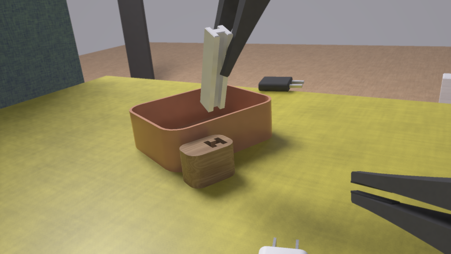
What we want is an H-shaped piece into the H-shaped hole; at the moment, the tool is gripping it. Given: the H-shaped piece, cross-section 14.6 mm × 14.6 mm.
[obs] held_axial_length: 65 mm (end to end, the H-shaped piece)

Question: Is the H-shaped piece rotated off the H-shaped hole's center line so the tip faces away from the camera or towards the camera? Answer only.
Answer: away
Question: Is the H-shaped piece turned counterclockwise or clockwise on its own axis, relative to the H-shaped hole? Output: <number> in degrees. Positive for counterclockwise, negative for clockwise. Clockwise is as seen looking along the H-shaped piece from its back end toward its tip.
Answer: -4
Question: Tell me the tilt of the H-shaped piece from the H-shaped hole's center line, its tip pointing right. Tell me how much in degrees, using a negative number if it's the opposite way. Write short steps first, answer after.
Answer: Tip at [212, 105]
50 mm back along its center line: [217, 50]
If it were straight, that would be at [206, 43]
The difference has a component of 9.6 px right
At about 1.35 px/mm, that's 9.6 / 1.35 = 7.1 mm
Its back end leans asin(7.1 / 50) = 8° that way, so its tip points left
=> -8
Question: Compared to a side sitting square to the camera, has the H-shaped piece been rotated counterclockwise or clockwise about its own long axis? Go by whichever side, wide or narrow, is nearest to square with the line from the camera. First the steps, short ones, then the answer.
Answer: Across its tip, its midline runs from [204, 107] to [219, 103]
Square to the camera, that would run from [203, 104] to [220, 106]
So it's rolled about 31° counterclockwise
=> counterclockwise
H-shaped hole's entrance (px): [215, 142]
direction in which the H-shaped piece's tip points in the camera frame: [-0.09, 0.76, 0.65]
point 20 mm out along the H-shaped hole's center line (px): [213, 120]
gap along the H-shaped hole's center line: 32.9 mm
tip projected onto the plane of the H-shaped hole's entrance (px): [215, 142]
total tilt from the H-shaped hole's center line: 21°
